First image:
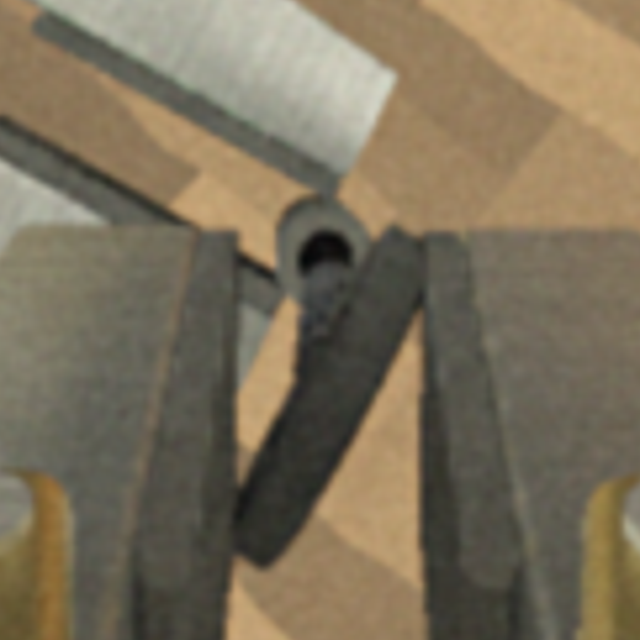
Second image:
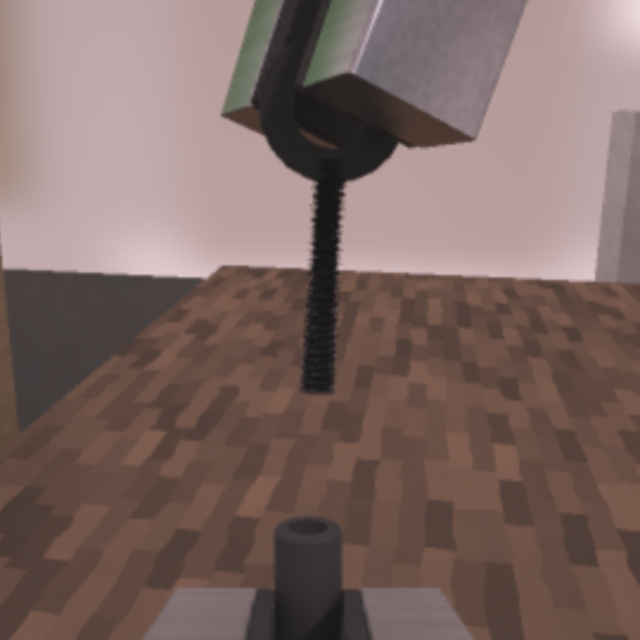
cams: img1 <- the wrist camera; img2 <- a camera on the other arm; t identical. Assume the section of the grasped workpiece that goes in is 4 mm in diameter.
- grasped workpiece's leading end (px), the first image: (331, 295)
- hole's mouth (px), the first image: (326, 260)
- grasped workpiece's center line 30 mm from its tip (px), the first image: (330, 388)
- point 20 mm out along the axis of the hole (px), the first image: (336, 284)
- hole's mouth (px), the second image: (307, 526)
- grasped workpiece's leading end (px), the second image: (317, 391)
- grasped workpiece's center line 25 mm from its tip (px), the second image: (330, 158)
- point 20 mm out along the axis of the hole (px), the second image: (307, 343)
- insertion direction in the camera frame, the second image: [0.00, 1.00, 0.05]
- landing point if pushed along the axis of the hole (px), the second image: (317, 525)
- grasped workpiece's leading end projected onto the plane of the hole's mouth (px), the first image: (324, 276)
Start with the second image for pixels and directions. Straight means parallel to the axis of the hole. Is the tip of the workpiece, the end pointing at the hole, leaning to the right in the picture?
No
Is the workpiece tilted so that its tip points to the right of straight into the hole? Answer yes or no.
no
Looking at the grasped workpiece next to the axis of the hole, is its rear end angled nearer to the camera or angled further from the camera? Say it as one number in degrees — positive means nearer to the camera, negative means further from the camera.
0
